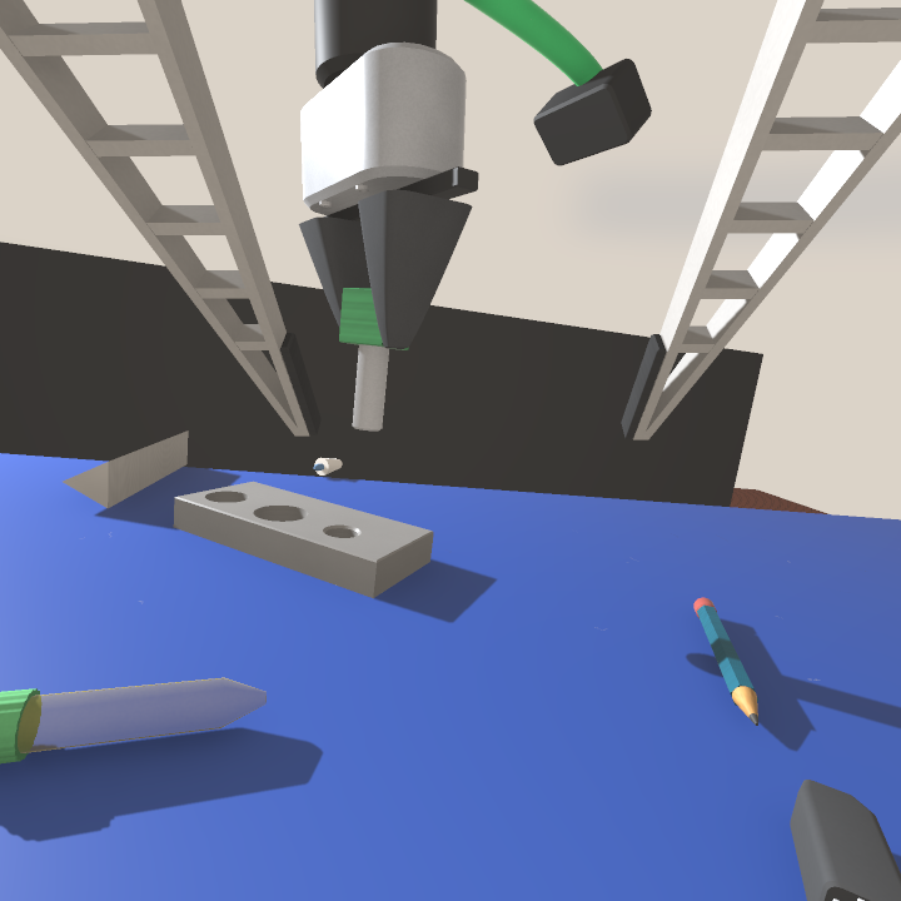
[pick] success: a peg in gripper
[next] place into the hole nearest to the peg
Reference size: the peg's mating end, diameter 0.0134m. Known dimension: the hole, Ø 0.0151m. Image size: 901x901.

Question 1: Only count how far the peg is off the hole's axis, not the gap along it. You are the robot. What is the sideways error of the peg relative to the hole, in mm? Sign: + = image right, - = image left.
+7 mm
